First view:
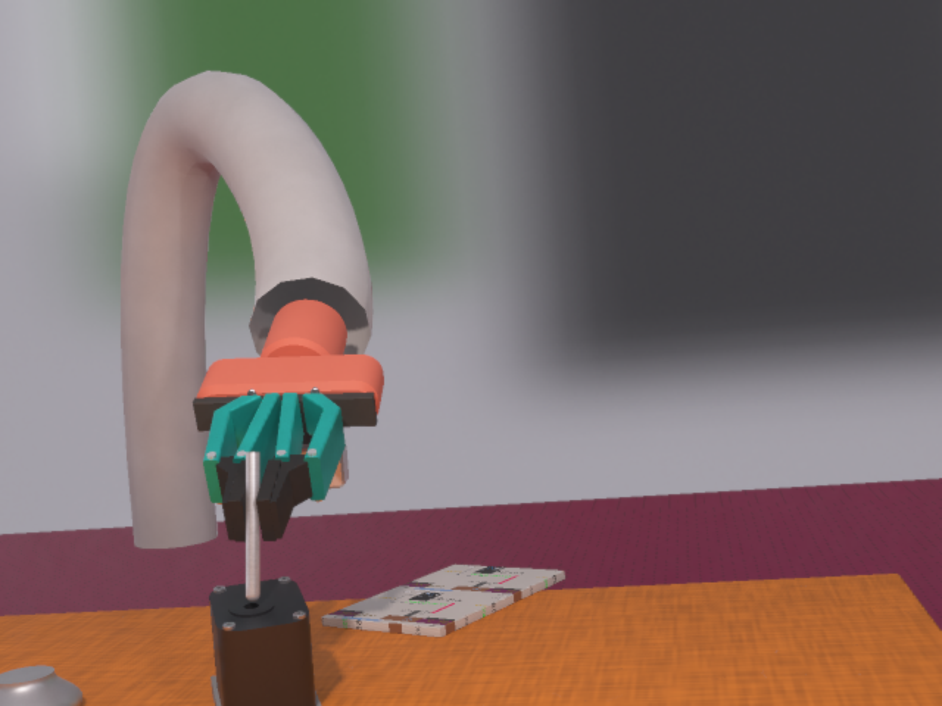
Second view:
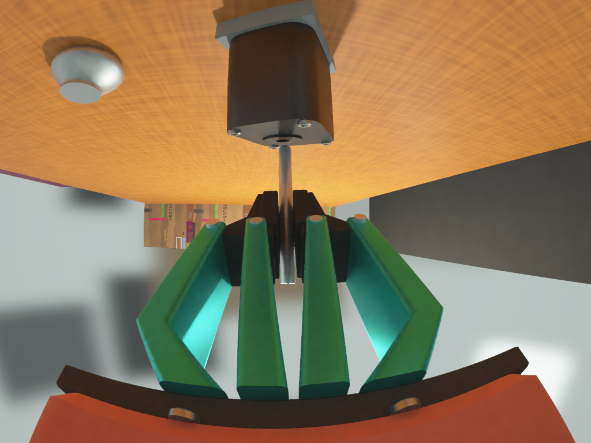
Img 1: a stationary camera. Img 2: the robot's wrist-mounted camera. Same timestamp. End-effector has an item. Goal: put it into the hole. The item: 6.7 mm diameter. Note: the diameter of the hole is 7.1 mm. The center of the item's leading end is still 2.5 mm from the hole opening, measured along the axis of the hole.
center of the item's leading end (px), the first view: [252, 601]
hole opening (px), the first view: [251, 606]
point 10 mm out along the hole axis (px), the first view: [249, 585]
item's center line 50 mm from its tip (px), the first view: [252, 493]
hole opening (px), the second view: [282, 140]
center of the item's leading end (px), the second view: [284, 145]
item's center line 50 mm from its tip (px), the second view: [286, 241]
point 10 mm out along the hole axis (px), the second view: [283, 159]
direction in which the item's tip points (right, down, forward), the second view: [-0.03, -0.97, 0.25]
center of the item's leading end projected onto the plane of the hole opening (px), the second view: [284, 141]
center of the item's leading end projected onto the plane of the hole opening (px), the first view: [253, 606]
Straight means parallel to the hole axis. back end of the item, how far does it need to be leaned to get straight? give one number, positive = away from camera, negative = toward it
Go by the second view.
+22°
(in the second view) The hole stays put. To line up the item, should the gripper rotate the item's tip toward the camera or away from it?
Rotate the tip 22° toward the camera.
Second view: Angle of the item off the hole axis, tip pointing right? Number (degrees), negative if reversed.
1
